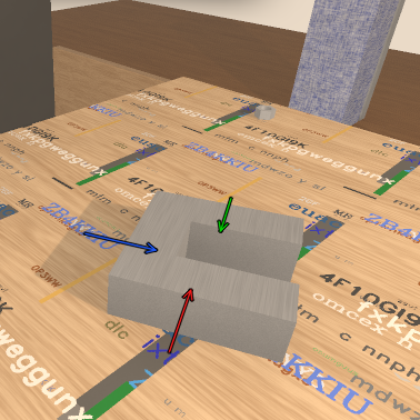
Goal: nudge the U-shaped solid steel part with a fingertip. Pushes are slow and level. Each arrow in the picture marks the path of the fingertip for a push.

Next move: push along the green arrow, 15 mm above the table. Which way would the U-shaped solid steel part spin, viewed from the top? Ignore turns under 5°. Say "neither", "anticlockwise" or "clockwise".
neither
